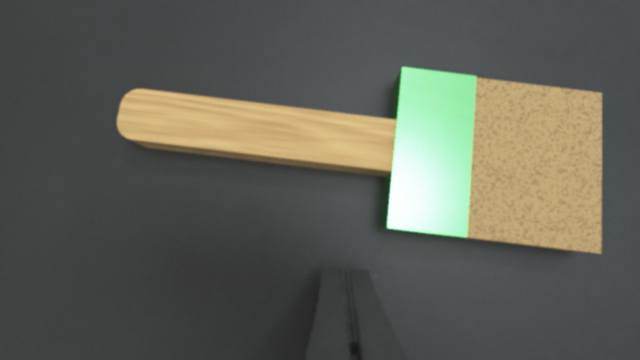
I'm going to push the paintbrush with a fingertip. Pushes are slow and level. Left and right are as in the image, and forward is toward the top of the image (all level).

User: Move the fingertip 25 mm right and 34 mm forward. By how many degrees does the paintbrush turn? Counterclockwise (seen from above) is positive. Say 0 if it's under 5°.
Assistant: 11

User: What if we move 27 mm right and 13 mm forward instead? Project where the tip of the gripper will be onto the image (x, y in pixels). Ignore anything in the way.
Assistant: (422, 234)

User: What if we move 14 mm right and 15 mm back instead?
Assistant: (386, 321)
